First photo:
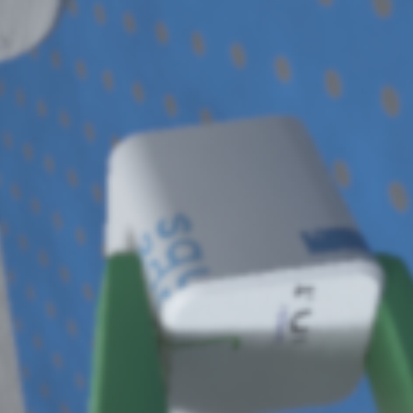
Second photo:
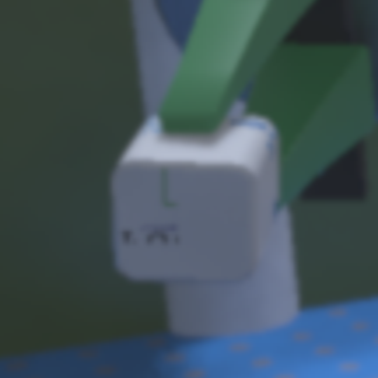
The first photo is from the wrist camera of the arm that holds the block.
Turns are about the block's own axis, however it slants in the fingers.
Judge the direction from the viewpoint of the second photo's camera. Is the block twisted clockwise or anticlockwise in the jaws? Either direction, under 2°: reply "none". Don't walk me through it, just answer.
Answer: clockwise

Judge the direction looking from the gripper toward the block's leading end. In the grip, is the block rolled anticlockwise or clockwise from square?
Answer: anticlockwise
